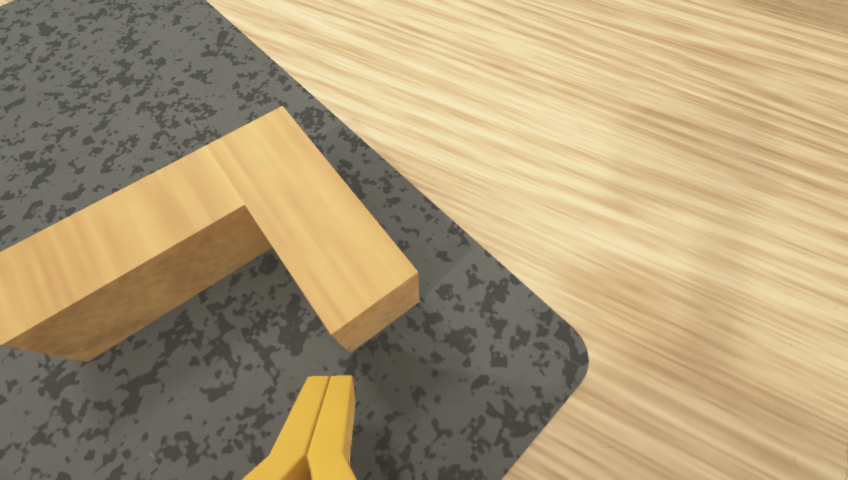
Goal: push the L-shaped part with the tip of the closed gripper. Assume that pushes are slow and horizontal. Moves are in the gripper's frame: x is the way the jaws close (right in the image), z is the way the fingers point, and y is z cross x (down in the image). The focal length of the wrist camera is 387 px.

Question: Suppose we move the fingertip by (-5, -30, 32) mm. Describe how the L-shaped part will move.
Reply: It slides, and turns counterclockwise by about 20° (seen from above).

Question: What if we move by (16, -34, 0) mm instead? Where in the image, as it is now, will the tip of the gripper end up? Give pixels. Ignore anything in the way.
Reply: (381, 283)

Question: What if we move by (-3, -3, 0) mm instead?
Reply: (318, 382)
